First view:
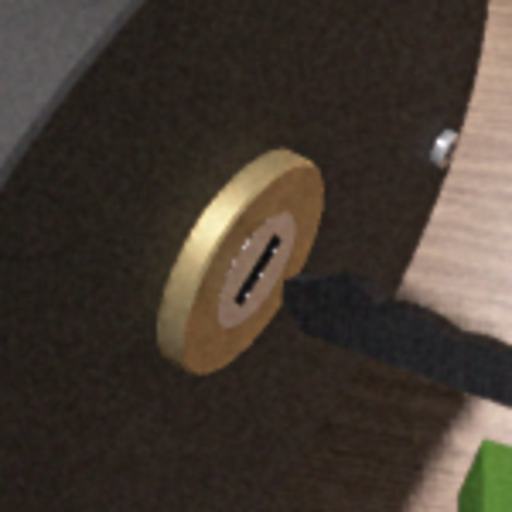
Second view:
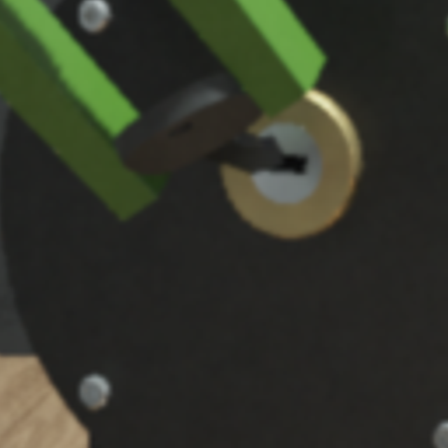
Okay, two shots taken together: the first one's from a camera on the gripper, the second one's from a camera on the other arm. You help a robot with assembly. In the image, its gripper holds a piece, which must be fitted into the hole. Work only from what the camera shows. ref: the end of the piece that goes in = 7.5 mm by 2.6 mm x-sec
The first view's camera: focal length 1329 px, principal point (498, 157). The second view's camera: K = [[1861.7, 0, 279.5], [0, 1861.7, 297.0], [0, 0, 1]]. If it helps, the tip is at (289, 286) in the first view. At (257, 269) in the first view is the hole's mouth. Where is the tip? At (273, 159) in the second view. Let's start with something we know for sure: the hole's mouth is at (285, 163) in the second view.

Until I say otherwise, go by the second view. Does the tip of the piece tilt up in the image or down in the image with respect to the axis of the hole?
down
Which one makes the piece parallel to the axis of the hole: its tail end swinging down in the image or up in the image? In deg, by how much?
down, 10 degrees
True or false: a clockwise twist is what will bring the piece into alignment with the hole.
True
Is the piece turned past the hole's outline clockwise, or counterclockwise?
counterclockwise
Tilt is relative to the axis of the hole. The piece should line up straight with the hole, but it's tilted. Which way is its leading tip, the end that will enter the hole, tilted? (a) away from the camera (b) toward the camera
a
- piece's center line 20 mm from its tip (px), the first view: (457, 346)
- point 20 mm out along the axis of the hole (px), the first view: (420, 360)
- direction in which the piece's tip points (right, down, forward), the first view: [-0.88, -0.25, 0.41]
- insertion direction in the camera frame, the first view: [-0.87, -0.44, 0.24]
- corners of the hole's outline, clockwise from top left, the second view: (263, 152), (307, 155), (307, 175), (263, 171)
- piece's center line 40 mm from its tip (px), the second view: (188, 124)
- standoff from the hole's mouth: 0.4 cm
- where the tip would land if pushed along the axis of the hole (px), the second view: (285, 156)
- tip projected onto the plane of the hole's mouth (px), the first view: (254, 267)
